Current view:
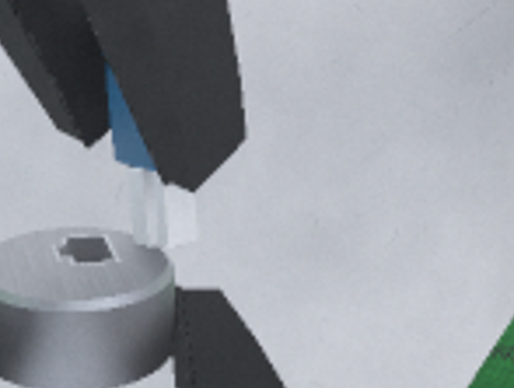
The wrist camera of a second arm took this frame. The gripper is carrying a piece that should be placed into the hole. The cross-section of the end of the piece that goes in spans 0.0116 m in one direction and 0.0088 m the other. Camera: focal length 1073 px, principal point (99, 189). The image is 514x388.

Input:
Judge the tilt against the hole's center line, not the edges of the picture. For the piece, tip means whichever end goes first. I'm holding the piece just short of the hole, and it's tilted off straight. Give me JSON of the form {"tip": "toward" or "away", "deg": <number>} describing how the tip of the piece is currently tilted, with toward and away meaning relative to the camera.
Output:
{"tip": "toward", "deg": 5.4}

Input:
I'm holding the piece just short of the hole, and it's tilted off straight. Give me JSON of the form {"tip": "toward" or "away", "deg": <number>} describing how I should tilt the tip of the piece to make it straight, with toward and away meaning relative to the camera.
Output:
{"tip": "away", "deg": 5.4}

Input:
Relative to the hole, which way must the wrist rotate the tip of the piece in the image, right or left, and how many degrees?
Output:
Left, 5.0 degrees

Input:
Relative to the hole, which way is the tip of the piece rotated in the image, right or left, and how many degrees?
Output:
Right, 5.0 degrees

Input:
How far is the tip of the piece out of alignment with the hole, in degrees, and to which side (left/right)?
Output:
5.0 degrees, right

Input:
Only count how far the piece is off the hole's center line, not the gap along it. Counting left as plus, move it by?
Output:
14.3 mm

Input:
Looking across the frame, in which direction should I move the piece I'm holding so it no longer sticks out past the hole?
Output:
To the left.

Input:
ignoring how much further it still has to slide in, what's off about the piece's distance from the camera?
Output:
it's too far

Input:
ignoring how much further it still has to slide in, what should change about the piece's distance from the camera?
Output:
make it closer
